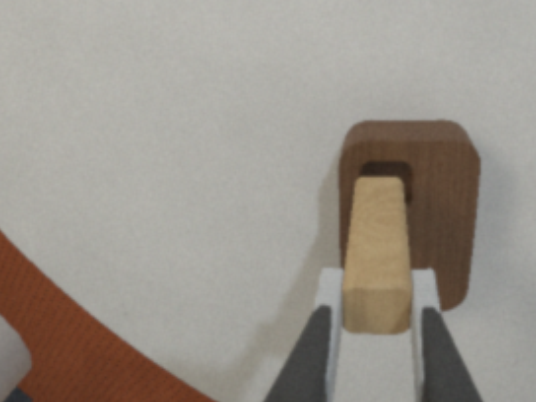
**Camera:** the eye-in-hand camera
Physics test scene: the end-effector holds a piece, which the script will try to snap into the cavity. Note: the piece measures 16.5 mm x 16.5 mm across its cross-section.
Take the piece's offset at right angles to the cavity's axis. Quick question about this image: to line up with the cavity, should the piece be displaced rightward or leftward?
It should be displaced rightward.
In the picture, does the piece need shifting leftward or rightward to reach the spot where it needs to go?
It needs shifting rightward.
